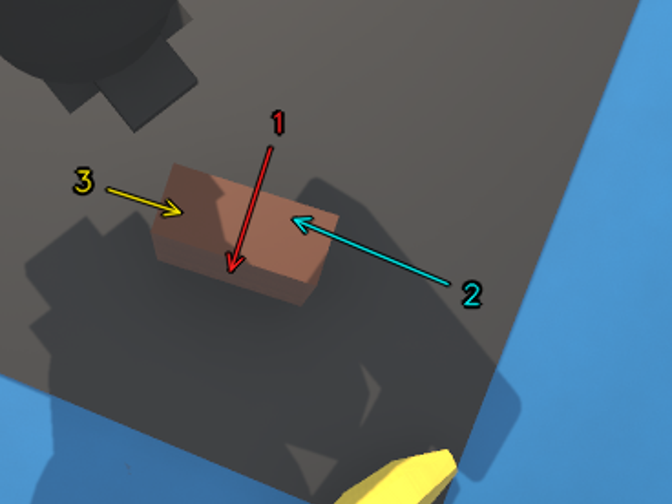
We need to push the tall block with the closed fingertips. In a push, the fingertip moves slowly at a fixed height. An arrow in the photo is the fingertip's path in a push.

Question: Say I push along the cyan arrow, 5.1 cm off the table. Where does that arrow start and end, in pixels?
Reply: From [448, 284] to [294, 219]

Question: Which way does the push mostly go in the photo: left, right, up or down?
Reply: left

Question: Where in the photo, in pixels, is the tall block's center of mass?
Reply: [241, 239]

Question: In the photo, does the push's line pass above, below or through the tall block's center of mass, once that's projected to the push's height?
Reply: Above it

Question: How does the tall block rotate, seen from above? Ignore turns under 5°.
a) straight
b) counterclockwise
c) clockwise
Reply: b
